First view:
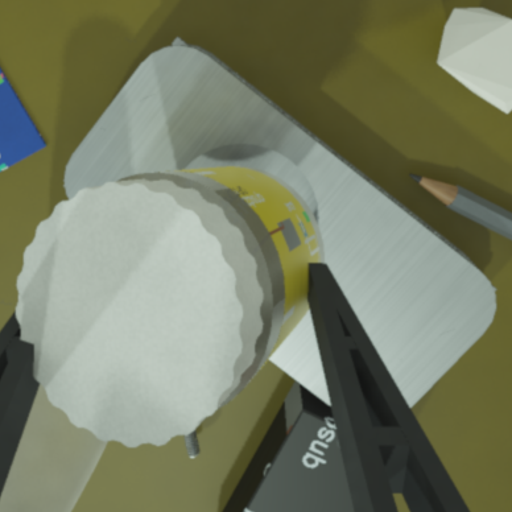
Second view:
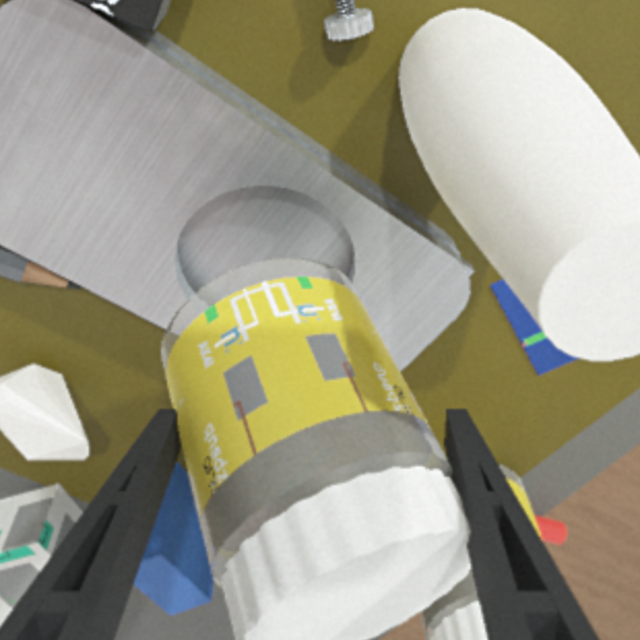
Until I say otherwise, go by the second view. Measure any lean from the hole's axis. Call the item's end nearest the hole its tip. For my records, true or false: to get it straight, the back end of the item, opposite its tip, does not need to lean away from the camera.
True

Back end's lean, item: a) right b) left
a

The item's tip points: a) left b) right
a

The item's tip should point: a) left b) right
b
